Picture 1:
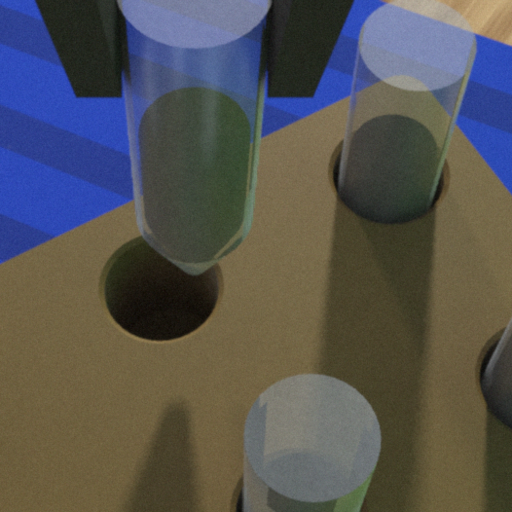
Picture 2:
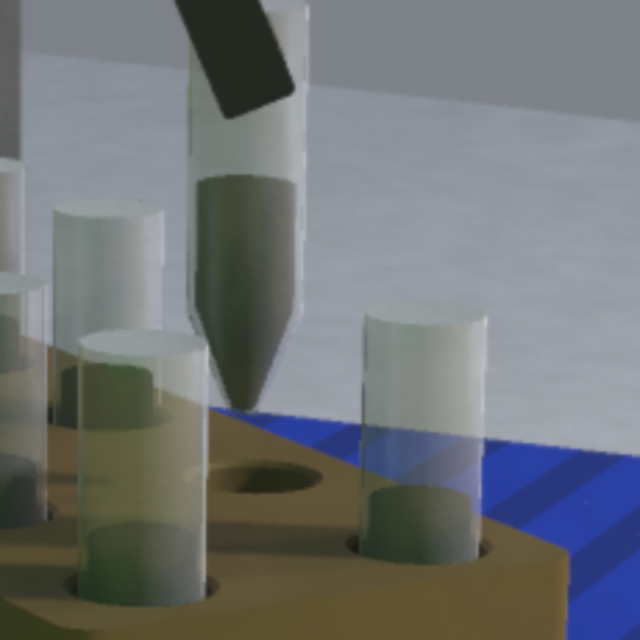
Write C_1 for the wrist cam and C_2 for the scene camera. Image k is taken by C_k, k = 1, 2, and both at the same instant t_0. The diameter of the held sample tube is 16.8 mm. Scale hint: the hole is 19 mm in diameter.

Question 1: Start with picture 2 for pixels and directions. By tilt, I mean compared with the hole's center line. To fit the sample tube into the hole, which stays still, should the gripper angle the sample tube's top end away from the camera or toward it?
Angle the top end 2 degrees away from the camera.

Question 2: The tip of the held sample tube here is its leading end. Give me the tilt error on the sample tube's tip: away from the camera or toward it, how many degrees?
Away from the camera, 2°

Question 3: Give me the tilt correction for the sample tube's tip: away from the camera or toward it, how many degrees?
Toward the camera, 2°

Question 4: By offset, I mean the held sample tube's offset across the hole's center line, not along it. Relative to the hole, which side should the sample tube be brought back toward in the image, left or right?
Right

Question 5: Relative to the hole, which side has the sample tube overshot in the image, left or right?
Left

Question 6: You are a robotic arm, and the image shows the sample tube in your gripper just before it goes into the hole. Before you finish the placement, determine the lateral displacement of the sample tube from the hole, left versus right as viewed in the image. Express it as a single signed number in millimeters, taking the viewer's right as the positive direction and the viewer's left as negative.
-2 mm

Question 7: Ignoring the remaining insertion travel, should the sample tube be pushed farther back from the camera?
Yes.

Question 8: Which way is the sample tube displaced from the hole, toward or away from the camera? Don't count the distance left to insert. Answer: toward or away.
toward
